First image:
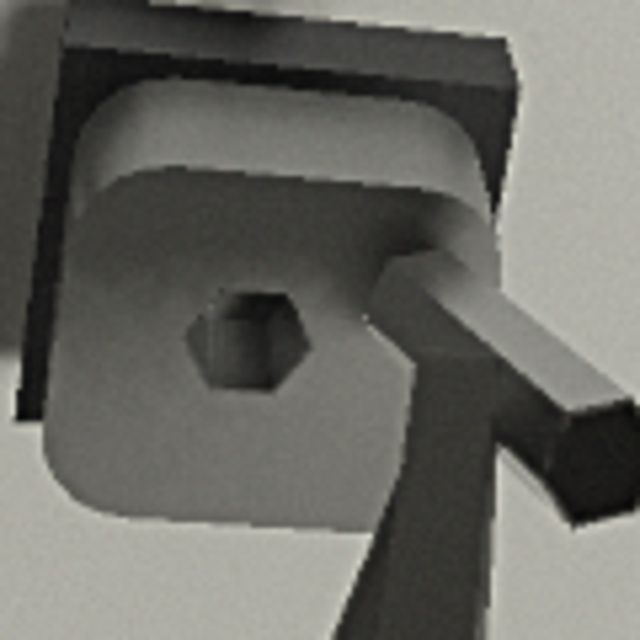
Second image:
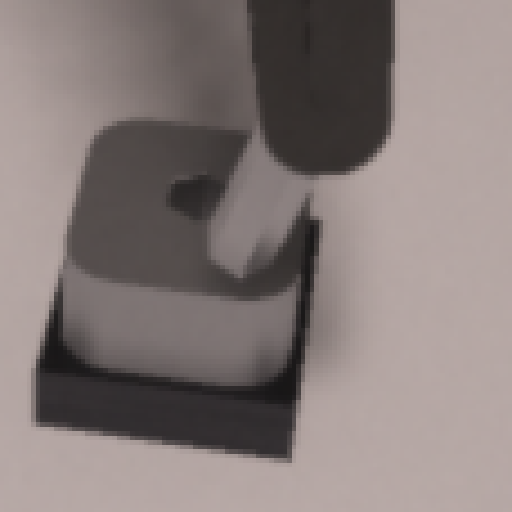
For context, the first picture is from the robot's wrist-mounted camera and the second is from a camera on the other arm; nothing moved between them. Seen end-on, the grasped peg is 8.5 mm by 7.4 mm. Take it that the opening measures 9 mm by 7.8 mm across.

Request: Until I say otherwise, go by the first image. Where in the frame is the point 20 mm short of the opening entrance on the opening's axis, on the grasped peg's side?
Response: (257, 506)
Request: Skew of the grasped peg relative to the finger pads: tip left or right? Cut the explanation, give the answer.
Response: Left
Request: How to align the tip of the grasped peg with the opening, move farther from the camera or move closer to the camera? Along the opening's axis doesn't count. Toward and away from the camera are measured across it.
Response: Farther
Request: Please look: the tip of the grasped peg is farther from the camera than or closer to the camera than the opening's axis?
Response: Closer
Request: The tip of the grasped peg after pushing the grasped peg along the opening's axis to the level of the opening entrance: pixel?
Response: (414, 285)
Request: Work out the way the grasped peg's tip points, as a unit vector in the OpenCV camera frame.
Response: [-0.41, -0.10, 0.91]
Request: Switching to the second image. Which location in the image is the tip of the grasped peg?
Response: (237, 247)
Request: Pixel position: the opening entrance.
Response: (201, 196)
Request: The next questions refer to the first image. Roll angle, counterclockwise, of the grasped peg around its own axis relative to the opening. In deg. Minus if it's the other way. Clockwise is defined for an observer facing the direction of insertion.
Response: 9
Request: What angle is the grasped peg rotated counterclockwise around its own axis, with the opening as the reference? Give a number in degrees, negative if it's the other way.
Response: 9
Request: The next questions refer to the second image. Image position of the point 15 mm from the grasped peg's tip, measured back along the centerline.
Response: (273, 177)
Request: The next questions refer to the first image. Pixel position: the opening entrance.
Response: (248, 342)
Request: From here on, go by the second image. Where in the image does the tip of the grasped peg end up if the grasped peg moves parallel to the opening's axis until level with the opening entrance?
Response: (236, 263)
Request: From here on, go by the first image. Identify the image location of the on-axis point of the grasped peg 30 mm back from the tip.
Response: (593, 456)
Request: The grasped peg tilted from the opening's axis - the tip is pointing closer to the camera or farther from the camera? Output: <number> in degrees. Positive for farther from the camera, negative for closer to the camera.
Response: 9
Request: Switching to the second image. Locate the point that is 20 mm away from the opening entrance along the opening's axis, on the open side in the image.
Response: (213, 65)
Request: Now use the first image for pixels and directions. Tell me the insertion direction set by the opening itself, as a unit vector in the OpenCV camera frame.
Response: [-0.15, -0.30, 0.94]
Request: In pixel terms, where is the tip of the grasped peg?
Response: (417, 303)
